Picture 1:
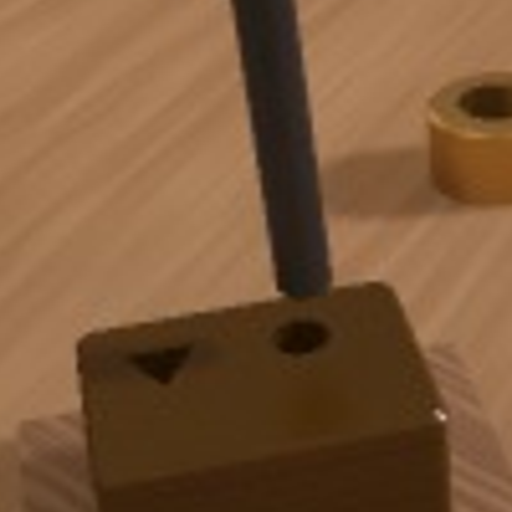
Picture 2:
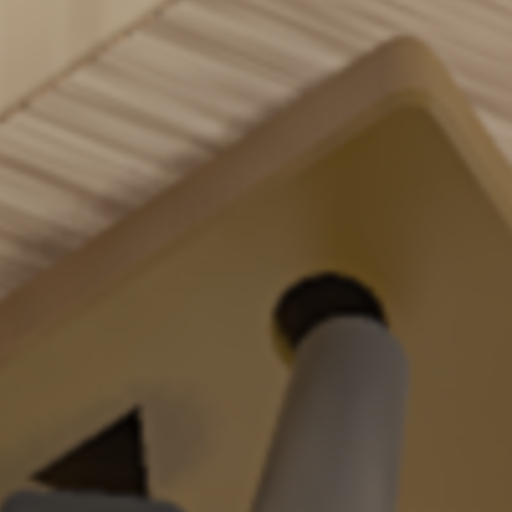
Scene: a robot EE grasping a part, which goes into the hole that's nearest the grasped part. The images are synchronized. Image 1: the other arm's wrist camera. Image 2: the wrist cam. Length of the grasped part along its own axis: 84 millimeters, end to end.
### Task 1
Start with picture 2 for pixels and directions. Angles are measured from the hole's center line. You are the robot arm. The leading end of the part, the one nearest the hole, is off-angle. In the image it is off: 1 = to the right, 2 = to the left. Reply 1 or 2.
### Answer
1

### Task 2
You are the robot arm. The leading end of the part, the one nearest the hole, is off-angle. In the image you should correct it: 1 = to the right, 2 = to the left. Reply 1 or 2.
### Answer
2

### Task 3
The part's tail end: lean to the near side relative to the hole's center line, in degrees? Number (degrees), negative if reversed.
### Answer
1.6

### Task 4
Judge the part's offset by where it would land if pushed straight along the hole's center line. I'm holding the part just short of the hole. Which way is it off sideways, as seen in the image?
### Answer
Right.
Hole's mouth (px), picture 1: (300, 337)
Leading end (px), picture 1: (305, 287)
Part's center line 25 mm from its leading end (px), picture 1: (286, 159)
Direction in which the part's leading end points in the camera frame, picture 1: [0.11, 0.84, 0.53]
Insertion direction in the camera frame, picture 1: [0.07, 0.82, 0.57]
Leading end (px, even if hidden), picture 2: (352, 370)
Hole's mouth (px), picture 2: (328, 328)
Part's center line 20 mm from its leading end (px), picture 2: (336, 447)
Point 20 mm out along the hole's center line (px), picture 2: (325, 403)
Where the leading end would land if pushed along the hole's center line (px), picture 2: (352, 330)
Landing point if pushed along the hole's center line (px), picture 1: (310, 339)

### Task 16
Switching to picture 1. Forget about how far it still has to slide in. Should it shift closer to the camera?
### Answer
No

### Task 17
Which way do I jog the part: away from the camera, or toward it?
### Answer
away
